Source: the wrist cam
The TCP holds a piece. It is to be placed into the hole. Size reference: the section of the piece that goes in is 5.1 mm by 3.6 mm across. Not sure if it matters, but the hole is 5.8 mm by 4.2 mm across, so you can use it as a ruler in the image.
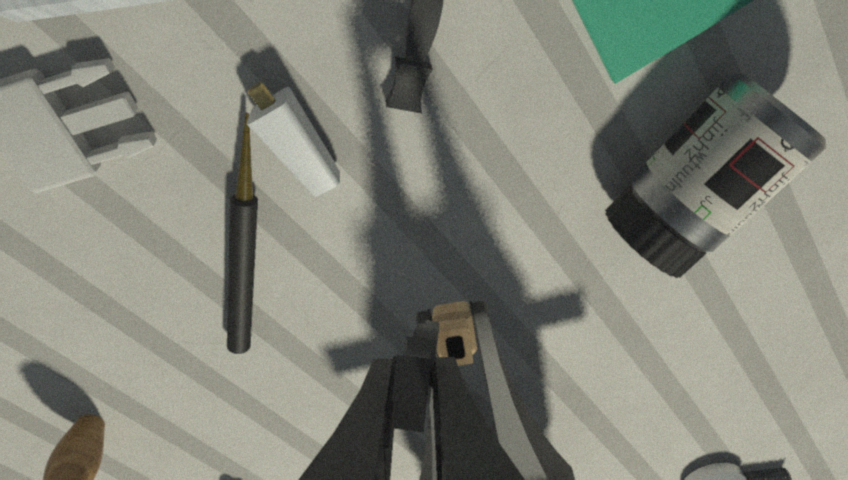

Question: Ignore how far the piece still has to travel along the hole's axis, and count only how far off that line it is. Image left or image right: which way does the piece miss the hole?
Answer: Image left

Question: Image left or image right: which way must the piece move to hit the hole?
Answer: Image right

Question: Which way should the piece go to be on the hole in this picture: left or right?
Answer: right

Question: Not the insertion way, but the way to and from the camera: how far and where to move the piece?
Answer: 4.2 mm farther from the camera

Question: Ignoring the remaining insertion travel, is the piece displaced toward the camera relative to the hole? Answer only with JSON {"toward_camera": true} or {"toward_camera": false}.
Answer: {"toward_camera": true}

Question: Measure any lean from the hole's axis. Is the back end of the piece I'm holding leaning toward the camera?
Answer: Yes.

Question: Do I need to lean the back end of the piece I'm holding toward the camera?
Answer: No.

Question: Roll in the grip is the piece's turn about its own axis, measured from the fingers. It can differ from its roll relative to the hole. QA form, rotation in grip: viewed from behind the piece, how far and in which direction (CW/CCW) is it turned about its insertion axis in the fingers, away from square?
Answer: 7.5° CW

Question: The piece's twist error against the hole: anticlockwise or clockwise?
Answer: The twist error is clockwise.

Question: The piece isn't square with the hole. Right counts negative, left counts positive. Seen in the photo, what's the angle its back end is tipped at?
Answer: 2.6°

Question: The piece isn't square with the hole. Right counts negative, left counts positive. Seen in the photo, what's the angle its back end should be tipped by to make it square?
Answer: -2.6°
